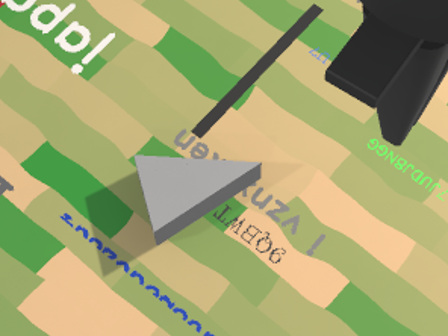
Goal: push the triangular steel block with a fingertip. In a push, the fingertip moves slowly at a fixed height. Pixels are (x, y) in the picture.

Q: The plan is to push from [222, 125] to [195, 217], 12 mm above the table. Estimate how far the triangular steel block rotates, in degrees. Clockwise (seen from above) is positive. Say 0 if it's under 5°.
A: 64

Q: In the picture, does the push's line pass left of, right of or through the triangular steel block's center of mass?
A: Right of it

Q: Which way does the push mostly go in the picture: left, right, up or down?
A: down
